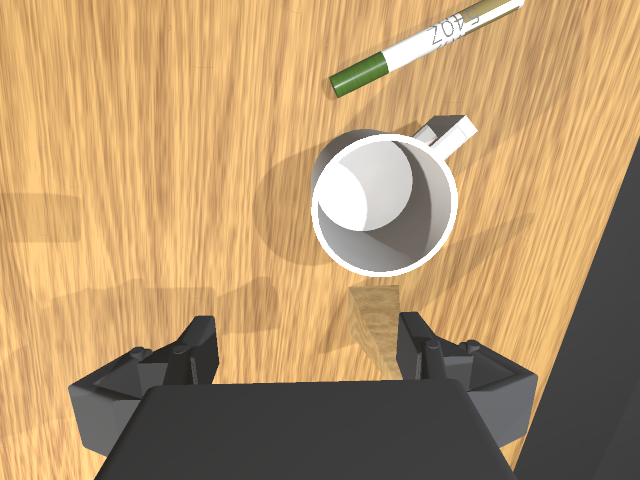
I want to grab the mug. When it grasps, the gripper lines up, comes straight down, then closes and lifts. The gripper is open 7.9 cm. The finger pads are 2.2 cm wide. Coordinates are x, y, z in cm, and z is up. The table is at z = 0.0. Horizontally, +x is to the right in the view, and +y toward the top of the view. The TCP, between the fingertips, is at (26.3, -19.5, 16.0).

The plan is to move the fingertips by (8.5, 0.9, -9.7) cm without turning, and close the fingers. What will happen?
A finger hits the mug on the way in.
